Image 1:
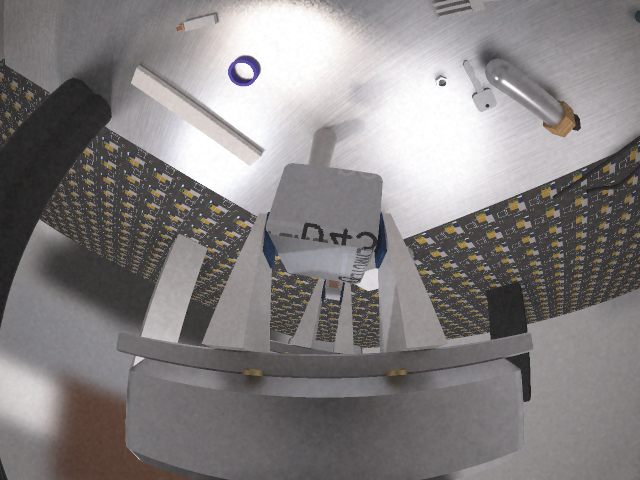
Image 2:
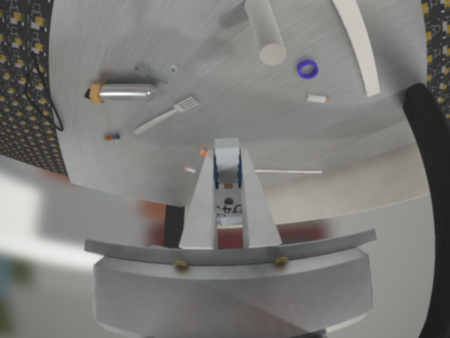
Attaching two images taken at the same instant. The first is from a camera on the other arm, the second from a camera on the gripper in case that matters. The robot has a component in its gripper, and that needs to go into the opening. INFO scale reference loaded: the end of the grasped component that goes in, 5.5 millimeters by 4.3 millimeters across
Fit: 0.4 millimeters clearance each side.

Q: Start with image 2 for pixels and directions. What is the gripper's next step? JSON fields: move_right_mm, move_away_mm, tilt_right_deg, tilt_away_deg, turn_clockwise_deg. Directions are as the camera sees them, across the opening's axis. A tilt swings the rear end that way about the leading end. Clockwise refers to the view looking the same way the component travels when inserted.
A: {"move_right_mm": 0.0, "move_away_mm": 0.1, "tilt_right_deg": 0, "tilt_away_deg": 0, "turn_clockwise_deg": 0}
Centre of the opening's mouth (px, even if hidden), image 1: (335, 264)
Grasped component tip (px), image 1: (334, 280)
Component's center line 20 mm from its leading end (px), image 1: (333, 289)
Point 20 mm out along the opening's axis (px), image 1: (334, 277)
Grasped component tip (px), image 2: (228, 186)
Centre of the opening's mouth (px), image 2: (228, 201)
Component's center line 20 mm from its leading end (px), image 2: (227, 168)
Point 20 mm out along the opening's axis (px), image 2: (228, 190)
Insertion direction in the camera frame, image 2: [0.01, 0.48, 0.88]
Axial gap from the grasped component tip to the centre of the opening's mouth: 25.7 mm
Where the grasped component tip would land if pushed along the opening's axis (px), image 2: (228, 201)
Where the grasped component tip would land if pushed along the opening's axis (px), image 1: (335, 264)
